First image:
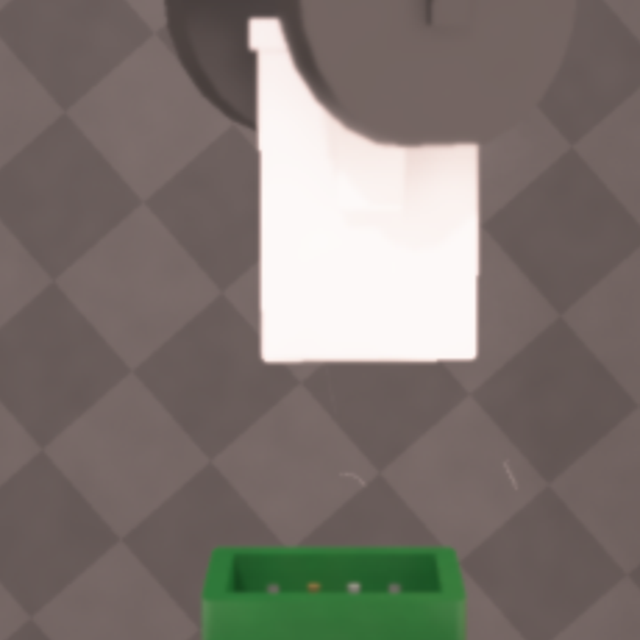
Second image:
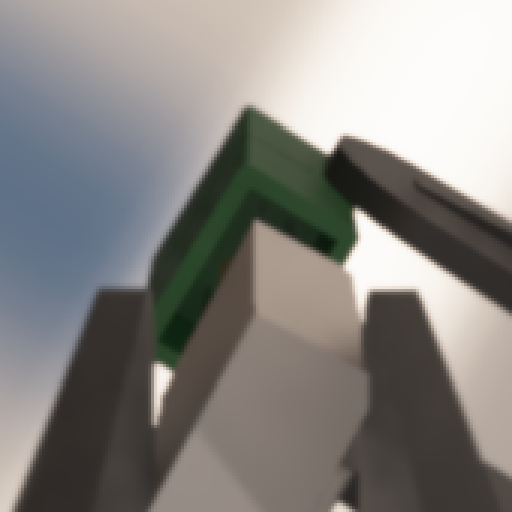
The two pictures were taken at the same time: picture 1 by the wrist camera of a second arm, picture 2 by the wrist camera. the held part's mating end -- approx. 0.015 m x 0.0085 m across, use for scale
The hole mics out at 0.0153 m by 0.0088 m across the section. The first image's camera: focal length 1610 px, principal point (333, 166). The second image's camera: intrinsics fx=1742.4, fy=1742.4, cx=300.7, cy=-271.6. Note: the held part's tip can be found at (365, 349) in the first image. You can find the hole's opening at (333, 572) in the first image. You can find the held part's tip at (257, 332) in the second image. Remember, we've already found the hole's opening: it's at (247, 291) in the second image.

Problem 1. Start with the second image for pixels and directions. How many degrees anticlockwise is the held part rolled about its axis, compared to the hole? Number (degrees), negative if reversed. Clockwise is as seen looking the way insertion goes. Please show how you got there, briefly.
Across its leading end, its midline runs from (207, 306) to (306, 358)
Matched to the hole, that would run from (209, 303) to (305, 361)
So it's rolled about 3° anticlockwise
Answer: +3
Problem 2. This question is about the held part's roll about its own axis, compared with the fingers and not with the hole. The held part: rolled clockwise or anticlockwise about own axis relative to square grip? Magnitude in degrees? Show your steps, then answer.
Across its leading end, its midline runs from (207, 306) to (306, 358)
Square in the fingers, that would run from (201, 332) to (313, 332)
So it's rolled about 28° clockwise
Answer: Clockwise, 28 degrees
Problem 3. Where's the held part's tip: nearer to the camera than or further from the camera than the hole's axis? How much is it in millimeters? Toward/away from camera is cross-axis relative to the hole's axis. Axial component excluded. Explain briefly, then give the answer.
The second image: leading end at (257, 332), hole at (247, 291)
The first image: leading end at (365, 349), hole at (333, 572)
Let g be the gap along the axis, d the offset away from the second image's camera, and s the offset to the right in the second image
s ≈ 0.8 mm
In the second image it looks 3.0 mm out along the axis: 0.31 g + 0.95 d - 0.01 s = 3.0
In the first image it looks 15.7 mm out along the axis: 0.95 g - 0.16 d - 0.27 s = 15.7
Solving: g = 16.4 mm, d = -2.2 mm
Answer: Nearer, 2.2 mm
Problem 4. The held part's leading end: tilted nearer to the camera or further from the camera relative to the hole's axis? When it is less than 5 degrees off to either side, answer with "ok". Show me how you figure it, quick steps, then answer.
If it were straight, the held part would be seen about 19° from end-on
It's seen about 19° from end-on
Its rear end leans 19 - 19 = 0°
Answer: ok
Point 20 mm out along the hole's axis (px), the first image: (333, 302)
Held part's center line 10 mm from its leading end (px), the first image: (365, 212)
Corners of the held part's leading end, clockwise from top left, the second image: (255, 218), (353, 271), (259, 446), (160, 393)
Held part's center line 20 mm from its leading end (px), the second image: (256, 439)
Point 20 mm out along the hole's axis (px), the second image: (245, 378)
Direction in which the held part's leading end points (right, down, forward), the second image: [-0.02, 0.00, 1.00]
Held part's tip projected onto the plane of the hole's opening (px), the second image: (257, 265)
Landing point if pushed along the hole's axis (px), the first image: (364, 570)
